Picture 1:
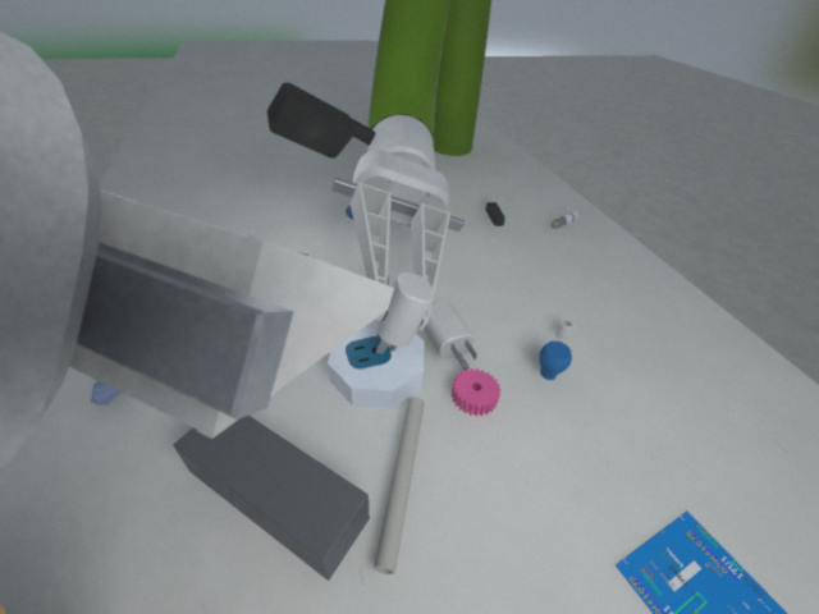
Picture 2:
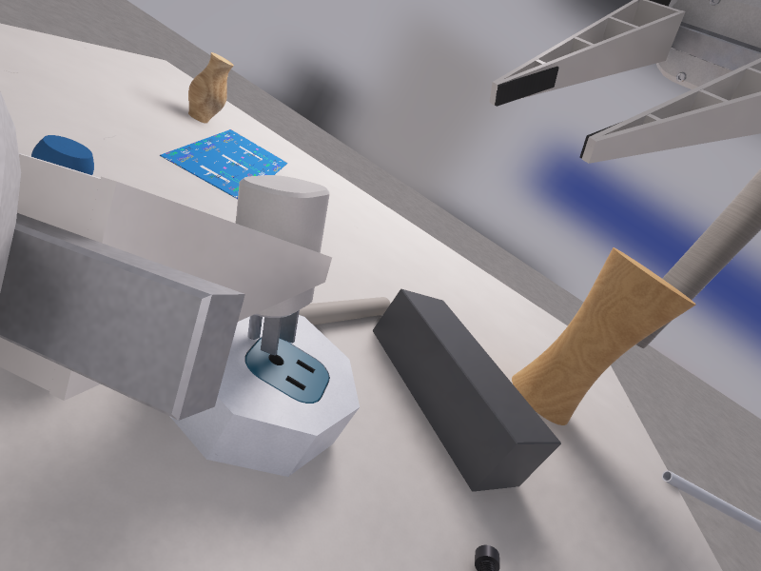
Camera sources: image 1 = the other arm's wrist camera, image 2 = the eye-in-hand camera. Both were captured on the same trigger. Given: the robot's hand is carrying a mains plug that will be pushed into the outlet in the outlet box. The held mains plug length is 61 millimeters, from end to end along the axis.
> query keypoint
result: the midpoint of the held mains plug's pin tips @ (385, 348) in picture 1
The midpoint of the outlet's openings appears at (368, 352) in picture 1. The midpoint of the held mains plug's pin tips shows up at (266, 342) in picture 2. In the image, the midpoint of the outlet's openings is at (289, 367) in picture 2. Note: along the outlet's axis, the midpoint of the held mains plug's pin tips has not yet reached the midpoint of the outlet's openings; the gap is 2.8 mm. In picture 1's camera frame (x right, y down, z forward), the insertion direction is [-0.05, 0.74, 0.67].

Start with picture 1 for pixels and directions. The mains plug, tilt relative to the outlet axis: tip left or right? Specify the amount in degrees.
20° left
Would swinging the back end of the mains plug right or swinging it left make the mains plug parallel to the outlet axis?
left
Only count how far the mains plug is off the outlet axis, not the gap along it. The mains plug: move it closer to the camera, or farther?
Closer
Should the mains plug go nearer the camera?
Yes
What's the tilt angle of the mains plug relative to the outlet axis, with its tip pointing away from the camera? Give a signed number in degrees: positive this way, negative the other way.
-4
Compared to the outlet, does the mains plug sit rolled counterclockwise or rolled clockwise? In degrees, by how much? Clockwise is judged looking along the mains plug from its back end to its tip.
13° clockwise
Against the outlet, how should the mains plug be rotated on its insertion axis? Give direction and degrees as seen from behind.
Anticlockwise 13°
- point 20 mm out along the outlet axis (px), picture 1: (367, 333)
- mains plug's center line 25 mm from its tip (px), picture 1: (396, 324)
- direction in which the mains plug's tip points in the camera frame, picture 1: [-0.38, 0.75, 0.55]
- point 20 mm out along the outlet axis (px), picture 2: (313, 328)
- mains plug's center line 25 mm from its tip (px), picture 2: (274, 282)
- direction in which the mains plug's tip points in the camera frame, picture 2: [-0.19, 0.92, 0.34]
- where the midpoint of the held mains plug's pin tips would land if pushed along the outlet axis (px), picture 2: (263, 347)
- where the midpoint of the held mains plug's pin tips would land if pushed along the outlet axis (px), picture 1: (385, 350)
